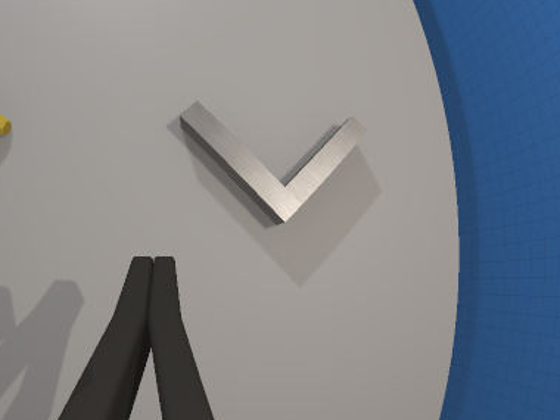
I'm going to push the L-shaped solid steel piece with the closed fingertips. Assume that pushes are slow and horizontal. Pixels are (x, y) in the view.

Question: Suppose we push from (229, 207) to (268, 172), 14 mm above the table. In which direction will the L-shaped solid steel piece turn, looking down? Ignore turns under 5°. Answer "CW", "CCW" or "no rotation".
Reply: no rotation
